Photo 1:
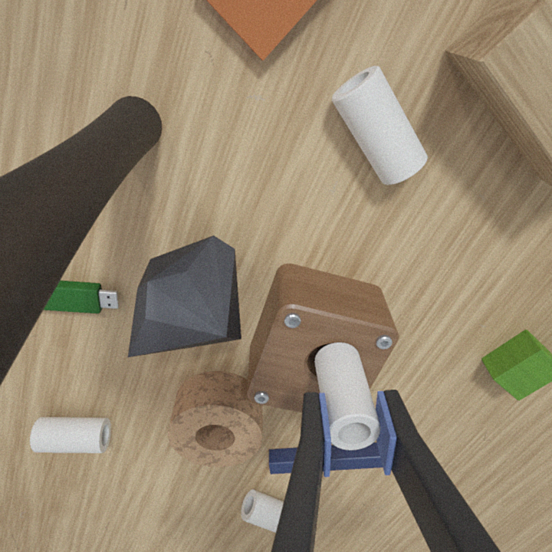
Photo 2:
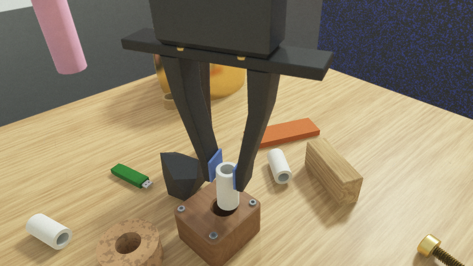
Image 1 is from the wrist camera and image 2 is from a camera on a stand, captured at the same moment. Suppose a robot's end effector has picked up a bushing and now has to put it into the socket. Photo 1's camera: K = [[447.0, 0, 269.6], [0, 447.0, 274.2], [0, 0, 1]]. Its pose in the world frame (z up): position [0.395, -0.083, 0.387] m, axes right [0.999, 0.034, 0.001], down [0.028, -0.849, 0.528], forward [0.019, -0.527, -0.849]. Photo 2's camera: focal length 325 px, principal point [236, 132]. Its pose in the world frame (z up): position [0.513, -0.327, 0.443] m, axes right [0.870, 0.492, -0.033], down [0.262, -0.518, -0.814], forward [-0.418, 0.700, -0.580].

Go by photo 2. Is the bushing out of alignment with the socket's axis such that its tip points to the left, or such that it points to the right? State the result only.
Left

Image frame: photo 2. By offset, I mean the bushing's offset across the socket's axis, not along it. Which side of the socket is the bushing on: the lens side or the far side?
the far side

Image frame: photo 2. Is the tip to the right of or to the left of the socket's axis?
Right

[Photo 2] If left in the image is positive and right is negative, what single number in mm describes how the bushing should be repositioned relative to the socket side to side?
+3 mm
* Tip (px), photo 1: [337, 359]
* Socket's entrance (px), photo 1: [331, 364]
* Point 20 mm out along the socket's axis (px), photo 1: [338, 407]
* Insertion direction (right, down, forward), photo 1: [0.00, -0.53, 0.85]
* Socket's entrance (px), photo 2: [223, 205]
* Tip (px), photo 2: [228, 201]
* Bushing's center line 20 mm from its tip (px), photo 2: [227, 181]
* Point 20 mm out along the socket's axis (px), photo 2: [222, 185]
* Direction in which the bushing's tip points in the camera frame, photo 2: [0.00, 0.81, 0.59]
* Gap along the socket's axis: 1 mm
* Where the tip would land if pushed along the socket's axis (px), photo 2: [228, 203]
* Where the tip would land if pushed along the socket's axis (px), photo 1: [336, 357]
